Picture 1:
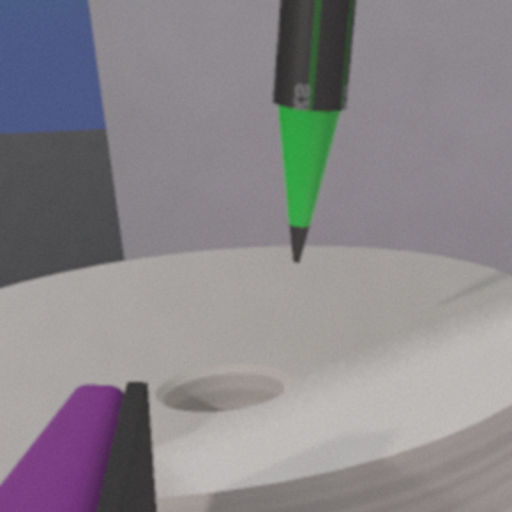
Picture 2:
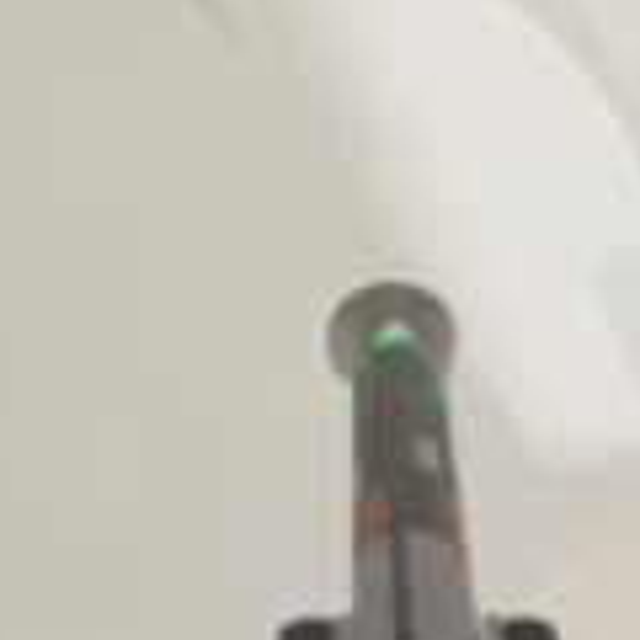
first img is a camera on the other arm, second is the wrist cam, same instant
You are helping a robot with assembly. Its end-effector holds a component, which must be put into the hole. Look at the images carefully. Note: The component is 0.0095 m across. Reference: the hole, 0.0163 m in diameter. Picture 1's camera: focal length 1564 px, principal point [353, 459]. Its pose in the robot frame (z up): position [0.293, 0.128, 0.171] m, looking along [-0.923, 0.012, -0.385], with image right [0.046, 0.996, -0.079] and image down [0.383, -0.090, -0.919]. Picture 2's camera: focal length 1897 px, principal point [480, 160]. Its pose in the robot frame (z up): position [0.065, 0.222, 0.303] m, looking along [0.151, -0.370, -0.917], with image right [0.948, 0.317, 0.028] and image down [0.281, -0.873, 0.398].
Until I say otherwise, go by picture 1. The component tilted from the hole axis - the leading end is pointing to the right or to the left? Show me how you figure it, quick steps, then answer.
Leading end at [296, 262]
30 mm back along its center line: [316, 28]
If it were straight, that would be at [274, 28]
The difference has a component of 42.0 px to the right
At about 8.03 px/mm, that's 42.0 / 8.03 = 5.2 mm
Its back end leans asin(5.2 / 30) = 10° that way, so its leading end points to the left
Final answer: left
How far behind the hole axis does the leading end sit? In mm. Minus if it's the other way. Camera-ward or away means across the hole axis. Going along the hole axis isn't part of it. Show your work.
Picture 1: leading end at [296, 262], hole at [223, 387]
Picture 2: leading end at [394, 320], hole at [390, 343]
Let g be the gap along the axis, d the offset away from picture 1's camera, and s the offset to the right in picture 1
s ≈ 11.4 mm
In picture 1 it looks 15.2 mm out along the axis: 0.94 g + 0.33 d - 0.01 s = 15.2
In picture 2 it looks 0.3 mm across the axis (right is positive): -0.97 d + 0.23 s = 0.3
Solving: g = 15.5 mm, d = 2.4 mm
Final answer: 2.4
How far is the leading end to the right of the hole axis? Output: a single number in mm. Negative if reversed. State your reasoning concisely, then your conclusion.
Leading end at [296, 262], hole at [223, 387]
Gap along the axis ≈ 15.4 mm
Pushed straight in, it lands at [306, 372]
Its miss has a component of 84.7 px to the right
Scale that way ≈ 7.44 px/mm
Offset = 84.7 / 7.44 = 11.4 mm
Final answer: 11.4
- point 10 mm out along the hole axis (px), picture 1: [214, 315]
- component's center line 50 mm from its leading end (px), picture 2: [406, 504]
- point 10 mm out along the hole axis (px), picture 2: [388, 385]
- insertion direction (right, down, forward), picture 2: [-0.03, -0.40, 0.92]
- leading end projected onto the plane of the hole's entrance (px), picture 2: [395, 258]
